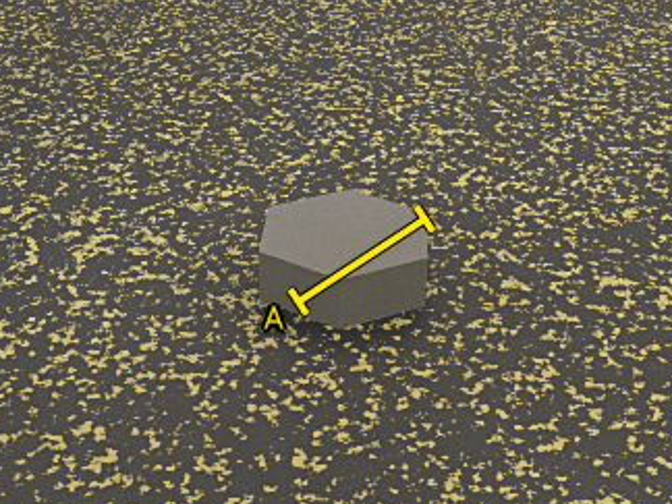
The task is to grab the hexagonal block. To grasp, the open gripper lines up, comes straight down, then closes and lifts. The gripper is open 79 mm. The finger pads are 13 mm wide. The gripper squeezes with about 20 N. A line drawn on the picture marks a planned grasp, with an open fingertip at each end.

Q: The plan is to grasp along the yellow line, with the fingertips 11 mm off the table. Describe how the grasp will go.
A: It's held firmly, and lifts cleanly.
